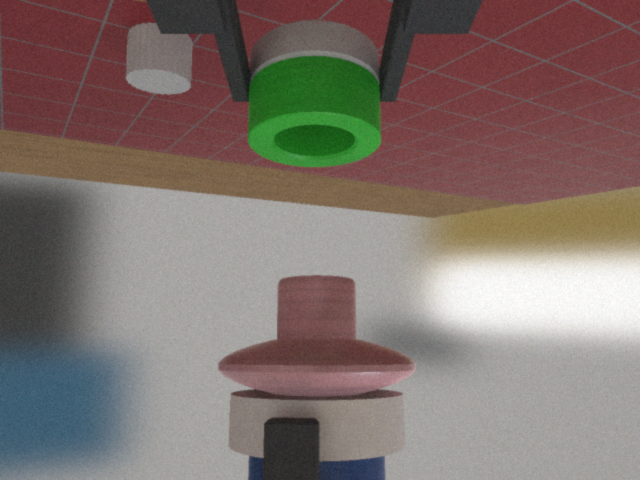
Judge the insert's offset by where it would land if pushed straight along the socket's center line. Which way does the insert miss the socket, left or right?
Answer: right
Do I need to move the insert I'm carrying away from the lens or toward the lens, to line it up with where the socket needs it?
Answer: I need to move it away from the lens.
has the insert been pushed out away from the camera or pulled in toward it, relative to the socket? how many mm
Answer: pulled in toward the camera, 4 mm
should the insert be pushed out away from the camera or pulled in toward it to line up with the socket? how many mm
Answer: pushed out away from the camera, 4 mm
